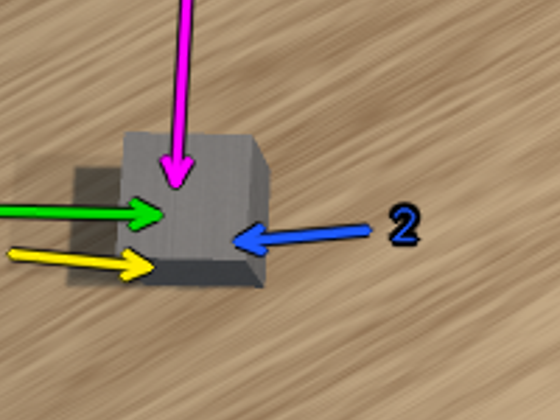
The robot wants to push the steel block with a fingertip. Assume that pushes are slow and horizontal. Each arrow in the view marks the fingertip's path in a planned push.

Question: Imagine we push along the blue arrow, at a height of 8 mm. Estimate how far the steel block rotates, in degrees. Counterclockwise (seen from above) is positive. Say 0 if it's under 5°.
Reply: -15
